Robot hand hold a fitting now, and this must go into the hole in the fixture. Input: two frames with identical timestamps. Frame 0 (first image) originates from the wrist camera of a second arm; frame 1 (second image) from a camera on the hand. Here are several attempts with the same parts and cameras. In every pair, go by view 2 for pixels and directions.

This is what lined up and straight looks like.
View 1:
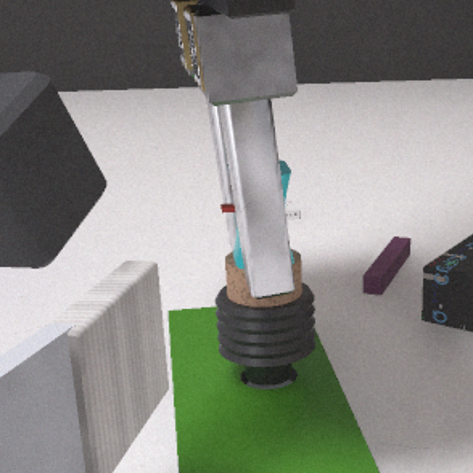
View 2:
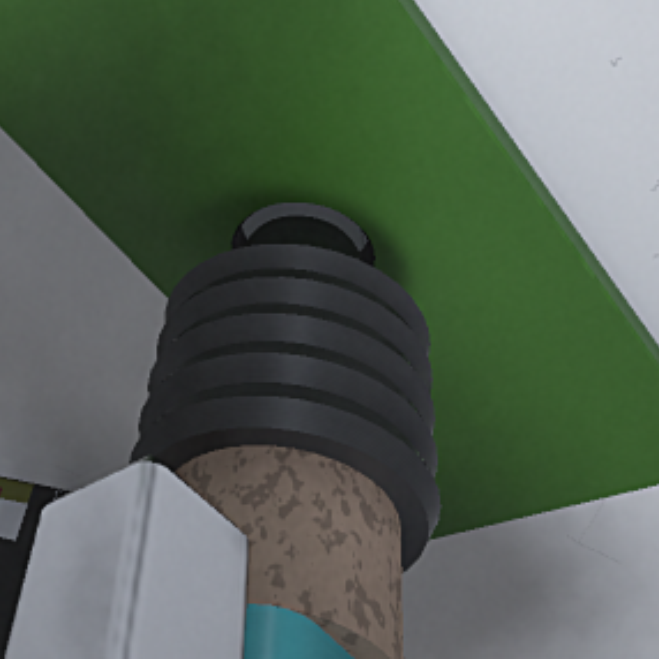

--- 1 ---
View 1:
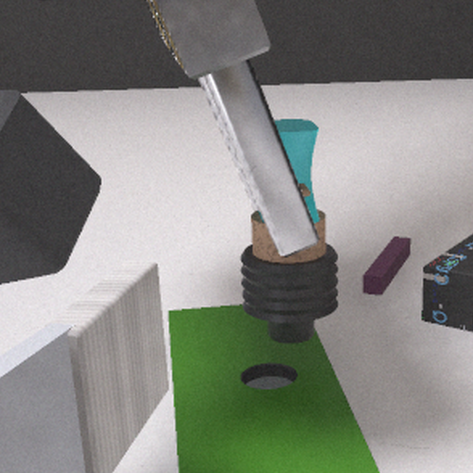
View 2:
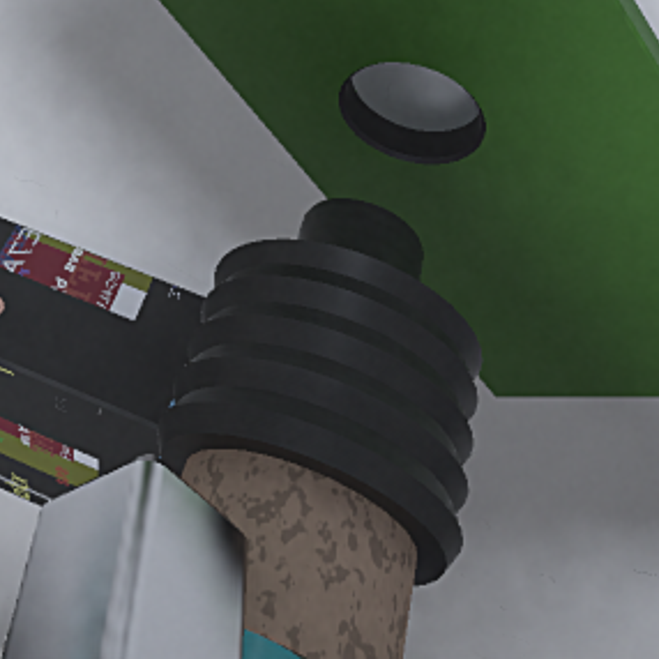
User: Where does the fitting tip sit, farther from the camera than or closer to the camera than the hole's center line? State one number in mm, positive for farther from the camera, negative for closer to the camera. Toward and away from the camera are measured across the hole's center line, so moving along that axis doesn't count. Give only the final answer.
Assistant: 10
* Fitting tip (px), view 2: [363, 235]
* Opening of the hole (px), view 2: [410, 115]
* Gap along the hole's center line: 10 mm

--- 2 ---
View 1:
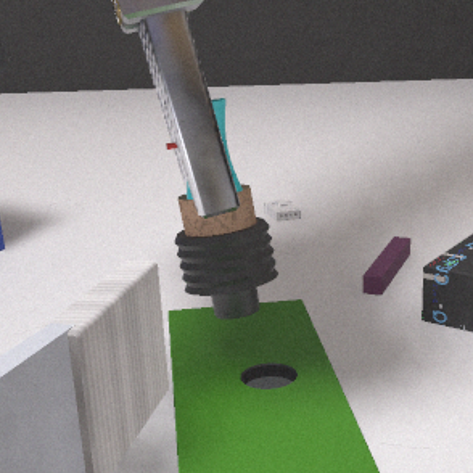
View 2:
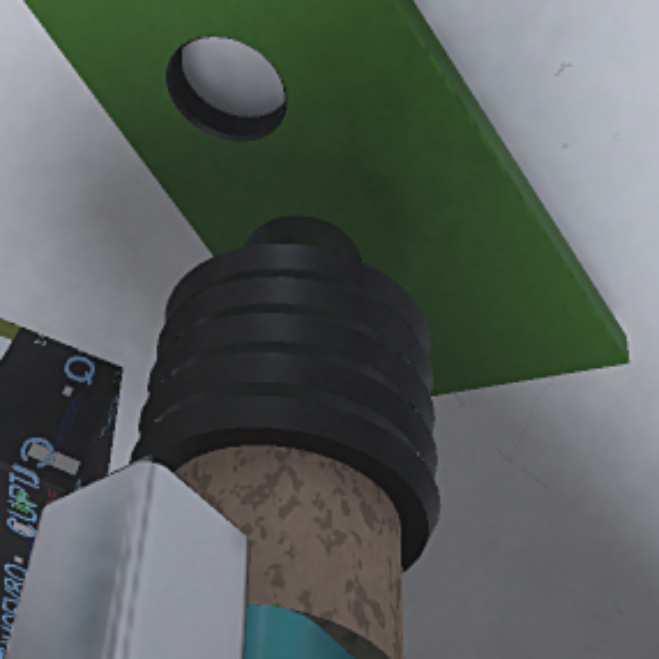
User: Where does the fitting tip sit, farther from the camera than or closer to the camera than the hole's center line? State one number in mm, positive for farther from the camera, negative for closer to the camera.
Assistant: 5
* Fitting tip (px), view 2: [302, 256]
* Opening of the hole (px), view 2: [225, 90]
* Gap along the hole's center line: 15 mm

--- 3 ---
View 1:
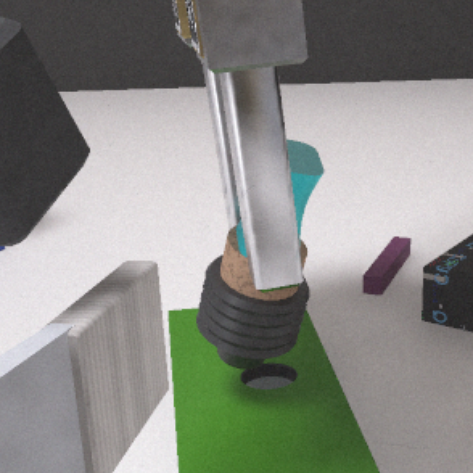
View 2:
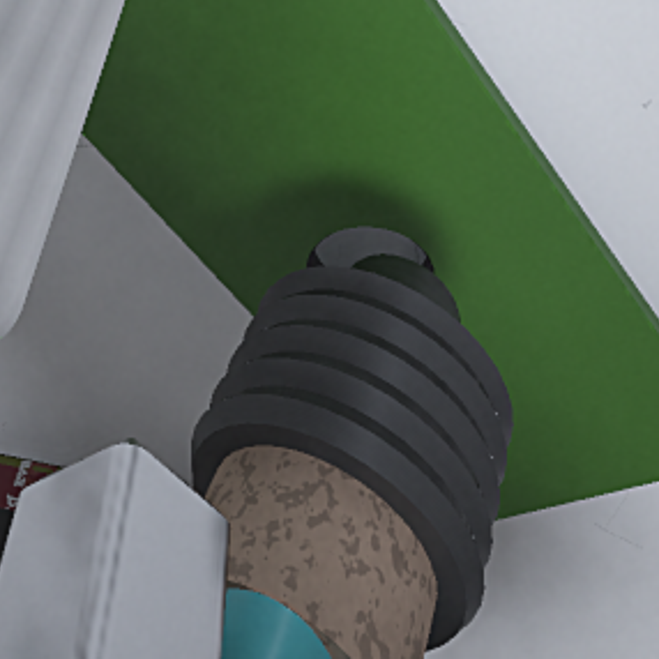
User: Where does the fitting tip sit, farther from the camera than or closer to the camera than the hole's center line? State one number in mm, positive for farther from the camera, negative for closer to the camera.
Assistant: -10
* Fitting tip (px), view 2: [402, 300]
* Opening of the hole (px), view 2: [370, 272]
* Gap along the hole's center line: 11 mm

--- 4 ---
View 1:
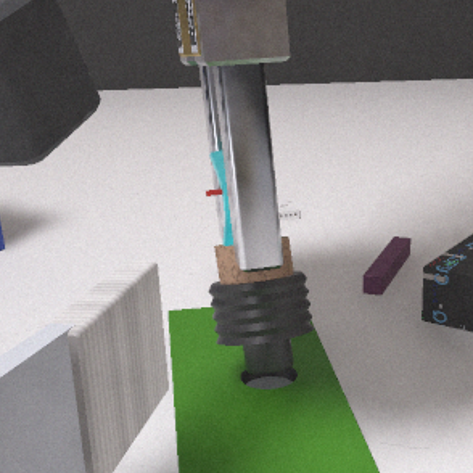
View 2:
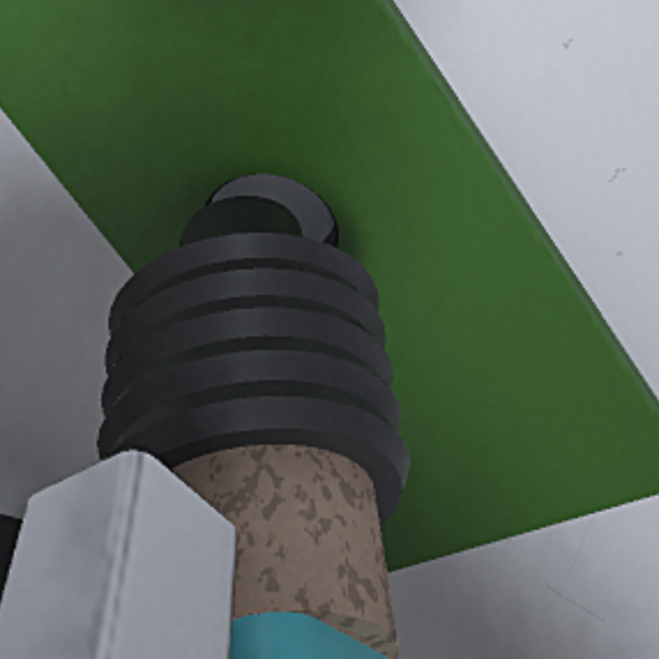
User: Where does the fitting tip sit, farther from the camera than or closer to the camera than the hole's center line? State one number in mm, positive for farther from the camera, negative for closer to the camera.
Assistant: -3
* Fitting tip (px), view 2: [241, 233]
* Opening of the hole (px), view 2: [269, 231]
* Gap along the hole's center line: 5 mm
